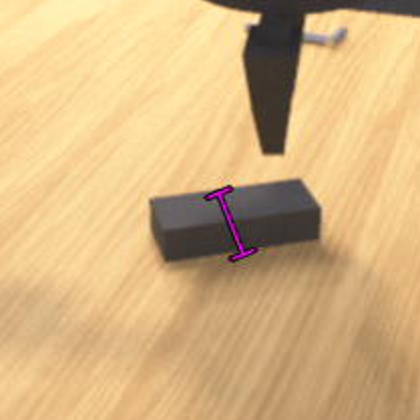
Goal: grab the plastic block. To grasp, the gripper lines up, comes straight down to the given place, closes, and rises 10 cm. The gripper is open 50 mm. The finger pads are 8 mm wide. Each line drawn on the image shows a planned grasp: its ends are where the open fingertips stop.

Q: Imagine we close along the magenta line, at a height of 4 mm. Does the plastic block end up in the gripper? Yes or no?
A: Yes
